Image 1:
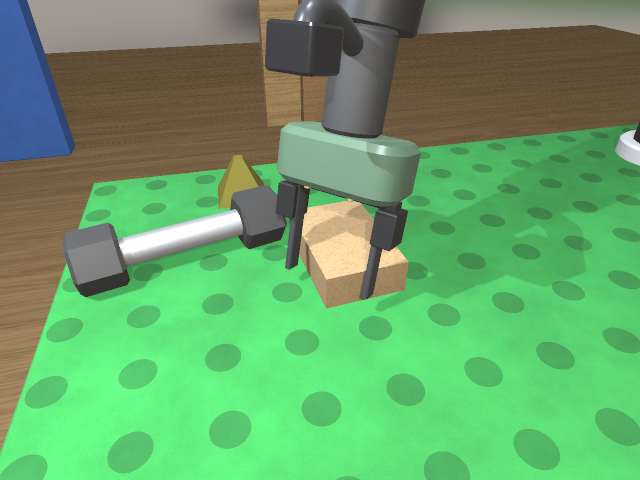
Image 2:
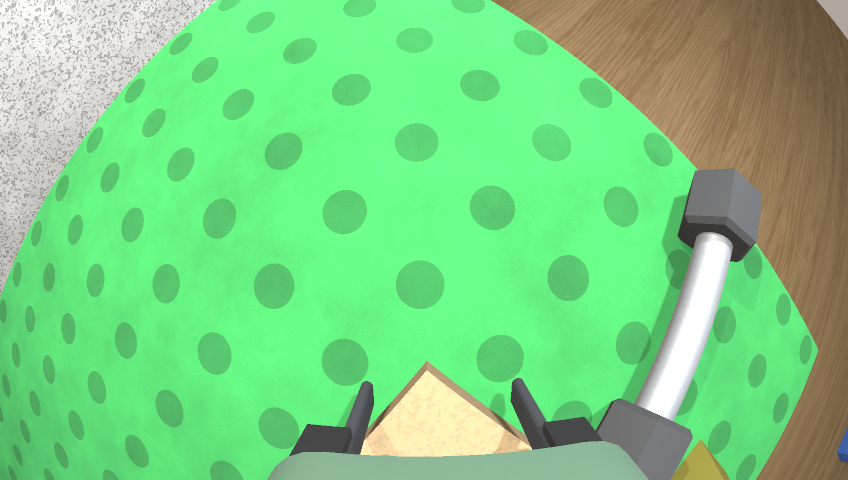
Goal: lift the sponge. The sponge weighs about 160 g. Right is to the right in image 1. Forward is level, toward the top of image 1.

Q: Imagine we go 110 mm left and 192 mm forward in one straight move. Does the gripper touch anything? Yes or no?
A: Yes
